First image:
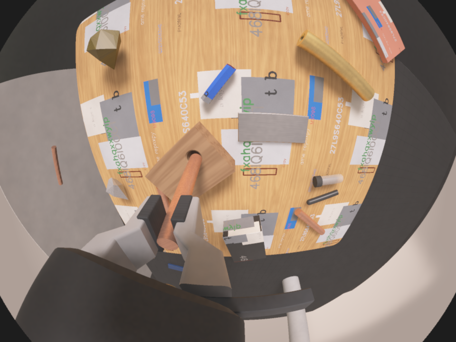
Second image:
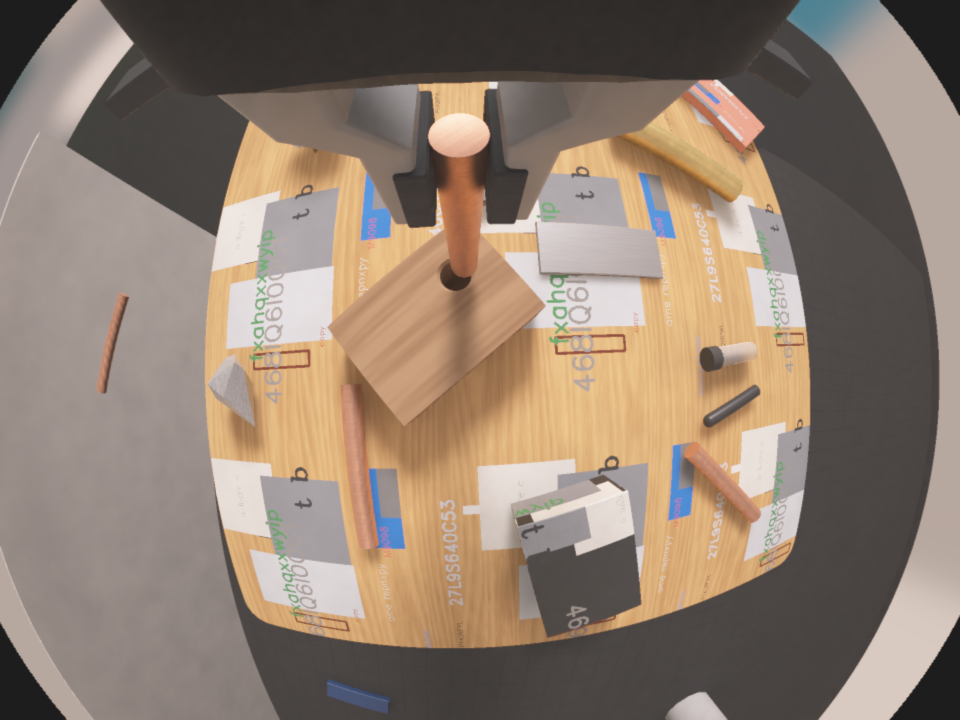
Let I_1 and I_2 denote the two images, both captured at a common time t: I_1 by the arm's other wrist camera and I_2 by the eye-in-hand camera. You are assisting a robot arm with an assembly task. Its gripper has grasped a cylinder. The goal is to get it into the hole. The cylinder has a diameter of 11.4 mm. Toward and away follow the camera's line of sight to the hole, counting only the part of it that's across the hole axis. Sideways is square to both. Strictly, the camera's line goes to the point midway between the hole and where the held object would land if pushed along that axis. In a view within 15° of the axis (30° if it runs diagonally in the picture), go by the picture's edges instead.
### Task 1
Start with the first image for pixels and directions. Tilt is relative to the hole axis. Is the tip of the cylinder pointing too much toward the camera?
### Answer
Yes
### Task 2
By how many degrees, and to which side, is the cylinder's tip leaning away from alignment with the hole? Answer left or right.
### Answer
2 degrees, left
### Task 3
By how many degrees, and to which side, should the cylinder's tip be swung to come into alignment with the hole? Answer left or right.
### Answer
2 degrees, right
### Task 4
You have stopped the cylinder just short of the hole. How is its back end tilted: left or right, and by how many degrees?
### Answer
Right, 2°
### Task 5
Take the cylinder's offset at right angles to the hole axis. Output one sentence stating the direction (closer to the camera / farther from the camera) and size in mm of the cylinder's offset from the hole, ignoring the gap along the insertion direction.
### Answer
The cylinder is 3.9 mm closer to the camera.
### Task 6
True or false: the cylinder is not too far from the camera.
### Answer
True
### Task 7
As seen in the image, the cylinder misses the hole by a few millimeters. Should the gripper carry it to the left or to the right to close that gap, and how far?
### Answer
To the left, 2.5 mm
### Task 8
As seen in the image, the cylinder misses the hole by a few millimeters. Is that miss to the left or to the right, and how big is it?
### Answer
To the right, 2.5 mm
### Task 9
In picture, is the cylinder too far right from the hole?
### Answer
Yes
